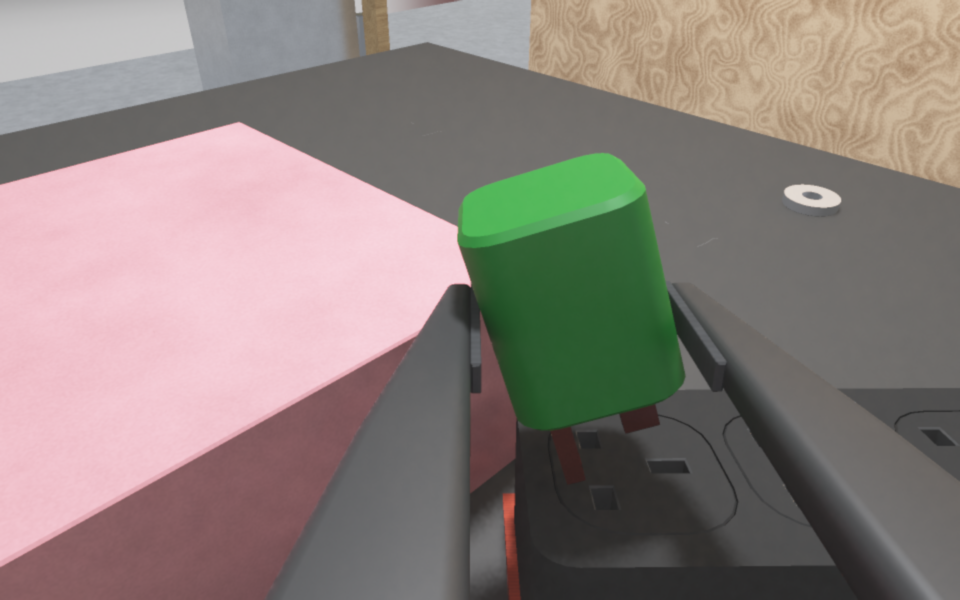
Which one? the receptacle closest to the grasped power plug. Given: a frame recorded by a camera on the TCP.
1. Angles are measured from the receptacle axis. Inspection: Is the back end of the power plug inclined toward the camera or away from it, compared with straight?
The back end is inclined 4.3° toward the camera.
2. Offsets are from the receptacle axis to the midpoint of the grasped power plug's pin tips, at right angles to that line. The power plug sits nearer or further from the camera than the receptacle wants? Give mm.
Nearer, 2.5 mm.
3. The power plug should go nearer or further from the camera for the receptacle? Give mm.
Further, 2.5 mm.
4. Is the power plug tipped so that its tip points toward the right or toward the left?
Its tip points toward the right.
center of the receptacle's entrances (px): (636, 466)
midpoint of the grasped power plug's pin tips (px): (608, 434)
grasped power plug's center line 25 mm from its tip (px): (582, 340)
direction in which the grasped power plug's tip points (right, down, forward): [0.29, 0.88, 0.38]
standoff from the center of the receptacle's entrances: 9.4 mm
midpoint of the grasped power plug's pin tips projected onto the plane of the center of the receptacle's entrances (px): (605, 468)
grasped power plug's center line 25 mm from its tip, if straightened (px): (617, 335)
